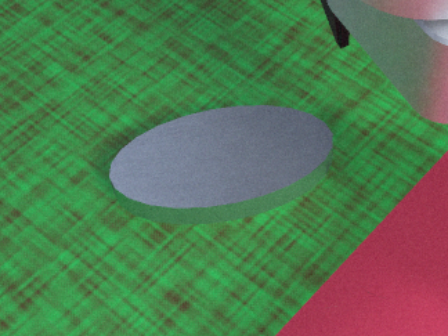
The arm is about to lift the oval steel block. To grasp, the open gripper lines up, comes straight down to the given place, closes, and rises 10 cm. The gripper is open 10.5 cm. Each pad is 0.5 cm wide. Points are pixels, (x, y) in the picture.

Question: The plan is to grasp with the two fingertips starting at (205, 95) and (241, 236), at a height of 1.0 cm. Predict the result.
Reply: It's held firmly, and lifts cleanly.
